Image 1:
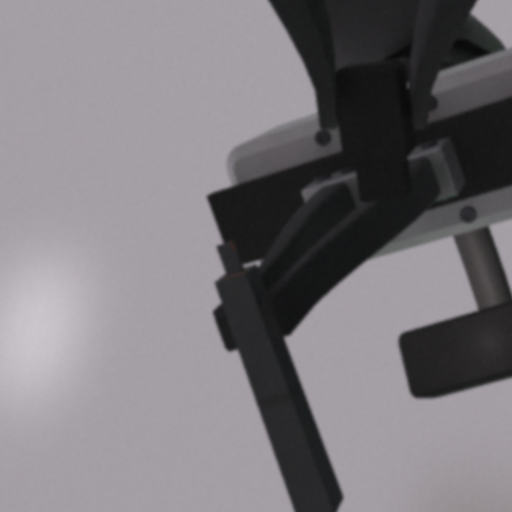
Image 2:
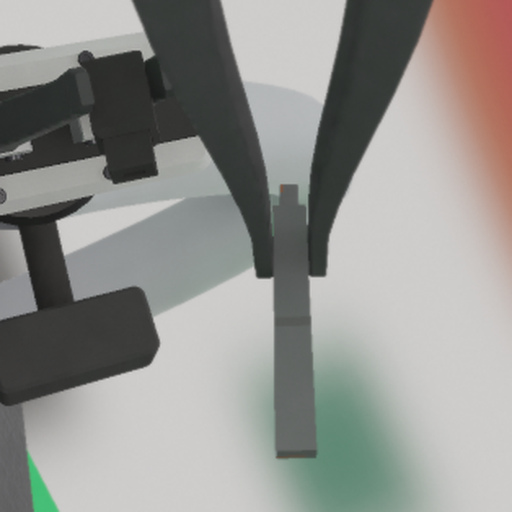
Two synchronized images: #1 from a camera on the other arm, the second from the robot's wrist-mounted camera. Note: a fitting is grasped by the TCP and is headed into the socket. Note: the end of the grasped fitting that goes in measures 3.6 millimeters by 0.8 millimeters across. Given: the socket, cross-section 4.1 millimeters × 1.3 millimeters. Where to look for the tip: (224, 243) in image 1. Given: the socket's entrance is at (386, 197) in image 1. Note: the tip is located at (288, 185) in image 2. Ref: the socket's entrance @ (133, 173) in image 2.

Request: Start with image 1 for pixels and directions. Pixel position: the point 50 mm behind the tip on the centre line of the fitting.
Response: (320, 507)
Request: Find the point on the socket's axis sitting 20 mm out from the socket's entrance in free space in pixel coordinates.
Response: (402, 305)
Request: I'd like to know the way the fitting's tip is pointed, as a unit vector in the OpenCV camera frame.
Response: [-0.33, -0.94, -0.04]
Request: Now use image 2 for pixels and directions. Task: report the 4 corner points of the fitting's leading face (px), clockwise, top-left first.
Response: (279, 184), (298, 183), (298, 185), (279, 186)
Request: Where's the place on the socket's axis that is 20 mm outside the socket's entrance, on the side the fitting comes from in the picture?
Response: (152, 274)
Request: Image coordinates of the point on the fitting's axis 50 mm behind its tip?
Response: (295, 450)
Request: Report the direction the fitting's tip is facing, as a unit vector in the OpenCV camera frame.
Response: [-0.02, -0.91, 0.41]
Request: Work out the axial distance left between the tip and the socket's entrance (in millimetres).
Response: 3.3 mm
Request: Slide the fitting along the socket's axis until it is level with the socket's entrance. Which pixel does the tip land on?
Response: (284, 170)
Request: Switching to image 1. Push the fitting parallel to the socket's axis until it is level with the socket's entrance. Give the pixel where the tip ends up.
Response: (221, 224)
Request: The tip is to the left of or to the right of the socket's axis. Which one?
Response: left
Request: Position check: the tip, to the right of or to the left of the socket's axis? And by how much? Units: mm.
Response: left, 29.2 mm
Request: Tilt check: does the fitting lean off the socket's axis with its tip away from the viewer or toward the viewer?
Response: away
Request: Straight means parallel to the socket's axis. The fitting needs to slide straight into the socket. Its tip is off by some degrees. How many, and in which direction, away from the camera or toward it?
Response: 4 degrees, away from the camera.
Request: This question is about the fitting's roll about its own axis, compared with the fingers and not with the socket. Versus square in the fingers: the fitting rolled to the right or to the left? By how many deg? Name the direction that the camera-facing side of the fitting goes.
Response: Can't tell exactly from this view: probably between 8 deg left and 27 deg right. A closer look or another angle would help.
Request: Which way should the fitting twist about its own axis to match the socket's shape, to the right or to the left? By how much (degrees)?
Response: Unclear from this view: probably between 29 deg left and 6 deg right. A closer look or another angle would help.
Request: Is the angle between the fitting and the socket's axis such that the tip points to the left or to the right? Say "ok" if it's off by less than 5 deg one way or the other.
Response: left
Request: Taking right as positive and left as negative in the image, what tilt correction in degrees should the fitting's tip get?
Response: 11°
